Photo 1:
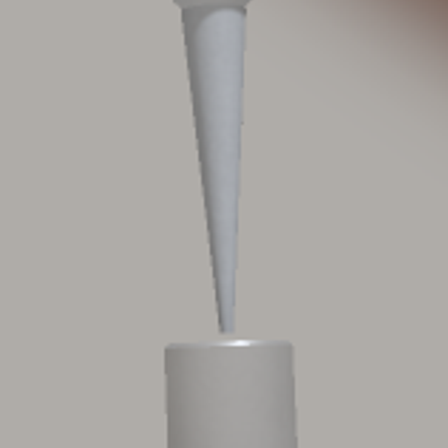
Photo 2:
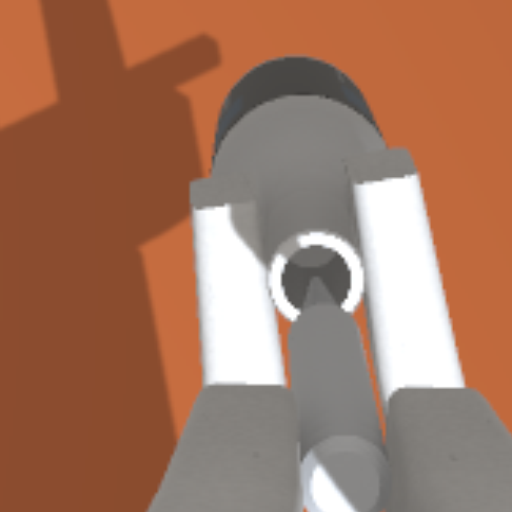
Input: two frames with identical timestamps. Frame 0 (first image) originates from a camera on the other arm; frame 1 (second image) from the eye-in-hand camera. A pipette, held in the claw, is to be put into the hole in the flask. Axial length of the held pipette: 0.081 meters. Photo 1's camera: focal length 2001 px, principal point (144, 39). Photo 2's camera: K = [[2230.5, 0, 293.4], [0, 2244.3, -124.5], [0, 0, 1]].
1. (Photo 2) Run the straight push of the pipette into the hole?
Yes. It's lined up and straight, so guide it straight in.
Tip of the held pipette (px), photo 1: (226, 333)
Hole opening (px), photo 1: (228, 341)
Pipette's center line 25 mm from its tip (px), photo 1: (215, 53)
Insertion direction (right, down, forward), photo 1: [0.04, 0.99, -0.16]
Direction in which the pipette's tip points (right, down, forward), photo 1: [0.04, 0.99, -0.16]
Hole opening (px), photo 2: (316, 280)
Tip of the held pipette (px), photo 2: (315, 281)
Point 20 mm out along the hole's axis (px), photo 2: (321, 317)
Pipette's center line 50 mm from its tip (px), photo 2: (331, 388)
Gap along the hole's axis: 0.7 mm
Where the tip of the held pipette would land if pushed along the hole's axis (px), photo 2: (315, 280)
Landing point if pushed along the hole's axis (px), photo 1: (227, 341)
